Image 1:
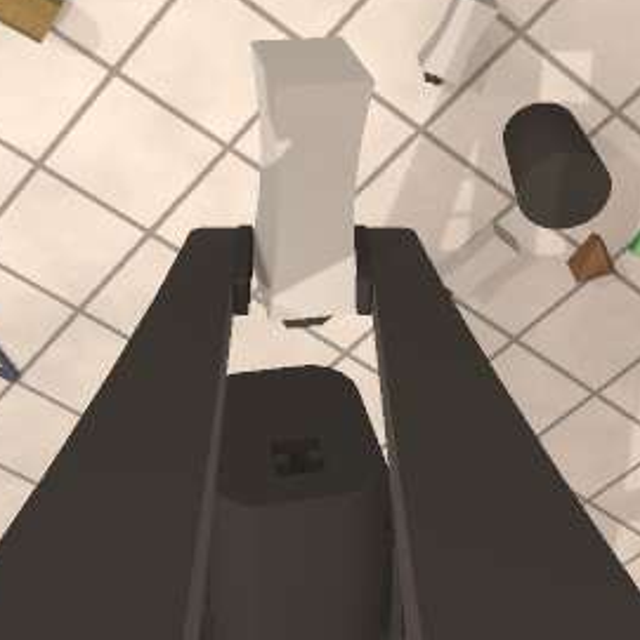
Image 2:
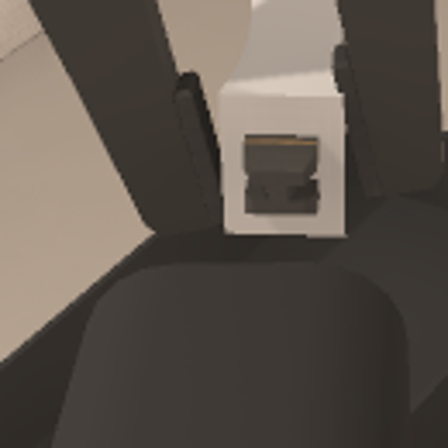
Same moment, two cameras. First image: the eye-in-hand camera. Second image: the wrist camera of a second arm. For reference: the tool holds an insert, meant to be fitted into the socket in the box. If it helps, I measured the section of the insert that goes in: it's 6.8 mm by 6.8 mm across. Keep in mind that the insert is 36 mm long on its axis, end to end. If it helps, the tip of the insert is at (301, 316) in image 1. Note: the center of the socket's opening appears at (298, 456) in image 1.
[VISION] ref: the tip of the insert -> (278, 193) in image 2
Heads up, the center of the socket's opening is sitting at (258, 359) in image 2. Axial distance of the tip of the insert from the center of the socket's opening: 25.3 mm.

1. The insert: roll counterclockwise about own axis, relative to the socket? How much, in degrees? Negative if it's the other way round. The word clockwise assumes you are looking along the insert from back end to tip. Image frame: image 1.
2
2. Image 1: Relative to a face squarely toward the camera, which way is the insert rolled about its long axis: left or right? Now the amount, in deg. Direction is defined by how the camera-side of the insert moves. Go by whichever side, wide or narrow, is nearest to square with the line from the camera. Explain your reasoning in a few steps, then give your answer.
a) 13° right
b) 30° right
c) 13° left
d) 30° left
Across its tip, its midline runs from (283, 318) to (318, 315)
Square to the camera, that would run from (283, 316) to (319, 317)
So it's rolled about 13° right
Final answer: a
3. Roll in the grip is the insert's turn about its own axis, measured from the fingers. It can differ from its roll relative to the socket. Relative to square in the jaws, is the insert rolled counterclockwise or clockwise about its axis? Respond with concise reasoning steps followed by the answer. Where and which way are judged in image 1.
Across its tip, its midline runs from (283, 318) to (318, 315)
Square in the fingers, that would run from (283, 316) to (319, 317)
So it's rolled about 12° counterclockwise
Final answer: counterclockwise
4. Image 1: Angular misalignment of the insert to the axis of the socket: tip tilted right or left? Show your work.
Tip at (301, 316)
30 mm back along its center line: (308, 109)
If it were straight, that would be at (301, 106)
The difference has a component of 7.0 px right
At about 8.34 px/mm, that's 7.0 / 8.34 = 0.8 mm
Its back end leans asin(0.8 / 30) = 2° that way, so its tip points left
Final answer: left
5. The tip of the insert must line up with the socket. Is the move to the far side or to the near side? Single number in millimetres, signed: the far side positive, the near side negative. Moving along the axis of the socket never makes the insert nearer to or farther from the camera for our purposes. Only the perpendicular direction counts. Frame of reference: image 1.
2.2
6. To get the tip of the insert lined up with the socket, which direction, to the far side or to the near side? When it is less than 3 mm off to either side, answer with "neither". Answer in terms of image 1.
neither
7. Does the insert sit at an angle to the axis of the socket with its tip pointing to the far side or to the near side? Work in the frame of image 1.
far side
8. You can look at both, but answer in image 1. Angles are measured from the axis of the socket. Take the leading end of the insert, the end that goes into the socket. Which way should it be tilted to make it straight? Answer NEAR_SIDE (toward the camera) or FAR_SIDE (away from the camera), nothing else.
NEAR_SIDE
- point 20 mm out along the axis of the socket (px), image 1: (298, 340)
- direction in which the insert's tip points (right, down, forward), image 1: [-0.03, 0.90, 0.43]
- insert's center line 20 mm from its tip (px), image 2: (295, 95)
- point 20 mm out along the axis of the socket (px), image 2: (275, 242)
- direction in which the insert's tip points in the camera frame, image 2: [0.03, 0.54, -0.84]
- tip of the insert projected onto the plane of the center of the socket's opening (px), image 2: (257, 336)
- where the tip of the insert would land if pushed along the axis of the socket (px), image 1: (301, 466)
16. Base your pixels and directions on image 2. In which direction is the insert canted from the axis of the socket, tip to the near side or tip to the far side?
far side
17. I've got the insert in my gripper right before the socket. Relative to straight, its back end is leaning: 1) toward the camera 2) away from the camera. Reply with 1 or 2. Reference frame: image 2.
1
